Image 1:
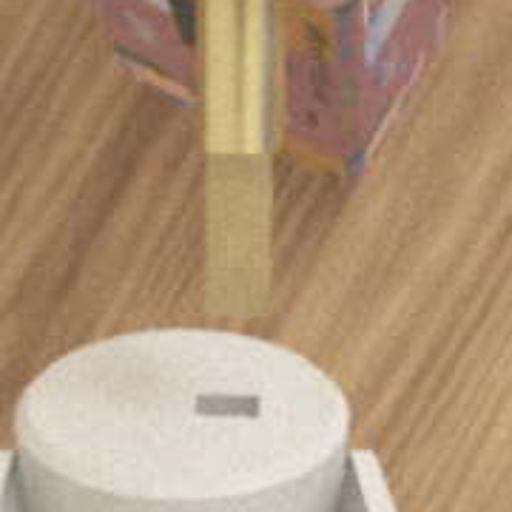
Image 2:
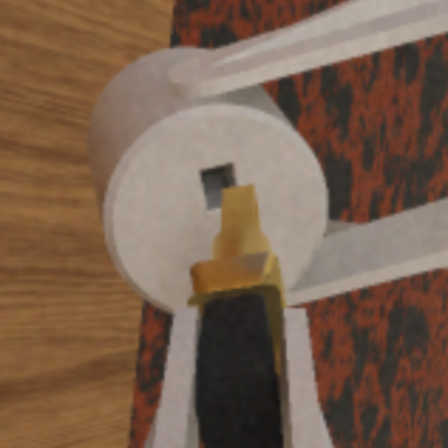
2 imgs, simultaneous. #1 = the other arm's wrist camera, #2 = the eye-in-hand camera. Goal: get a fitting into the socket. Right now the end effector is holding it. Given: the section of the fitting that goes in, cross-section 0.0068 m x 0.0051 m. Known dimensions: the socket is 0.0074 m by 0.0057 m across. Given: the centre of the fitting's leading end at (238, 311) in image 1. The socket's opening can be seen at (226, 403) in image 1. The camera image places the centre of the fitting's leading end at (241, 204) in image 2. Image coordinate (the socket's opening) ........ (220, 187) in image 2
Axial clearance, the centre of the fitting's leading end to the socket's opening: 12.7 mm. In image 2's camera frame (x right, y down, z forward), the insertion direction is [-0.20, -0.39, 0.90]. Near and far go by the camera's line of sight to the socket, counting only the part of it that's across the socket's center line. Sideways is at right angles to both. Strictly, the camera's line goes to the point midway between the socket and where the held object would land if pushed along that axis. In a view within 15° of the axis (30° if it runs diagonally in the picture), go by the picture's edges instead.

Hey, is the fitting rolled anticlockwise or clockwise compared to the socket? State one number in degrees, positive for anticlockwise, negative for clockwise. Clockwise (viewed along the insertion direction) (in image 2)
0
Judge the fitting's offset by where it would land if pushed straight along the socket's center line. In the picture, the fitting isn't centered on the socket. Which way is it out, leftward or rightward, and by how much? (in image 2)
Rightward, 2 mm
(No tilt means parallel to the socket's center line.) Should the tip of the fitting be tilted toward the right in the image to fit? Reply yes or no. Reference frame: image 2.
no
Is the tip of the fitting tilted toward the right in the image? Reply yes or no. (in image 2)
yes
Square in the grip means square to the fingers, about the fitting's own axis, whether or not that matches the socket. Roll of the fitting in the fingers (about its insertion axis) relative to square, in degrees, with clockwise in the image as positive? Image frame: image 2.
-10°
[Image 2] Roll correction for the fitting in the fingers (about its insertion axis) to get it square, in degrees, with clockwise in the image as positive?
10°
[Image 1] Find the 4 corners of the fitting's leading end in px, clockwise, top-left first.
(208, 305), (269, 306), (268, 317), (206, 316)
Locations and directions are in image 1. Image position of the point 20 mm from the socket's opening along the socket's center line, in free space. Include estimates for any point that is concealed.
(229, 243)
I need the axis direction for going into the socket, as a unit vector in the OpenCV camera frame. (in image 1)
[0.00, 0.86, 0.50]
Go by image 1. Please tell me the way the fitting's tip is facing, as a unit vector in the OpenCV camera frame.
[0.01, 0.94, 0.33]
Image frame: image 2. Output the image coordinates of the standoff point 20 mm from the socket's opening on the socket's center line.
(241, 230)
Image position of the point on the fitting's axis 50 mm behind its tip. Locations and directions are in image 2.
(239, 364)
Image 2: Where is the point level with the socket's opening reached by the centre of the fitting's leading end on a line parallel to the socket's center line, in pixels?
(228, 179)
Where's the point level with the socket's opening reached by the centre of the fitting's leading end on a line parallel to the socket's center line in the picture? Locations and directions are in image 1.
(236, 410)
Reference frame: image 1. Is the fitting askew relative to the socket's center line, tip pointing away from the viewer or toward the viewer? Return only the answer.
Toward
